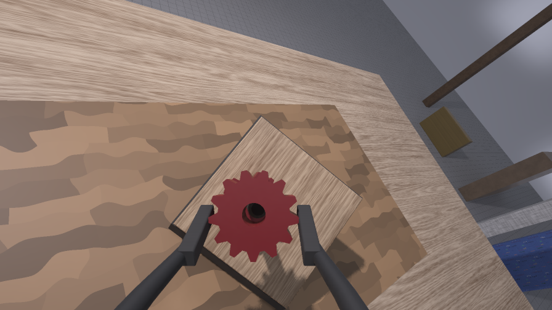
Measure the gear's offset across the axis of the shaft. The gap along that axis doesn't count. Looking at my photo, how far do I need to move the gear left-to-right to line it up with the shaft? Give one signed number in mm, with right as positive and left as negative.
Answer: +2 mm
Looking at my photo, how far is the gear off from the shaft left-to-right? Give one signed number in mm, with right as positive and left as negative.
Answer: -2 mm
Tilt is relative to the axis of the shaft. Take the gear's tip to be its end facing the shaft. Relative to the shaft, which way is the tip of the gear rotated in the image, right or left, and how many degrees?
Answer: Right, 9 degrees
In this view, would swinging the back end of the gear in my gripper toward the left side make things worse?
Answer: Yes
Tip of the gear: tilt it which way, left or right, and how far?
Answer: 9° to the left
